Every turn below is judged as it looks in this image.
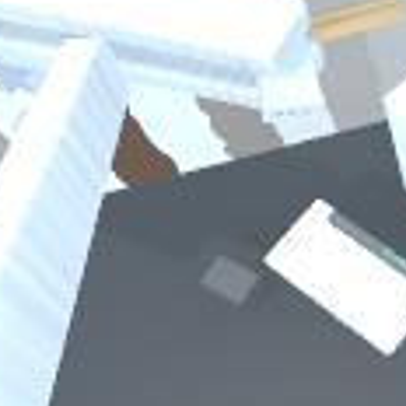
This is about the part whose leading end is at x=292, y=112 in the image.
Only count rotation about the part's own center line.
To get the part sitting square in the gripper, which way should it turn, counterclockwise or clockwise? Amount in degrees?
counterclockwise, 18°
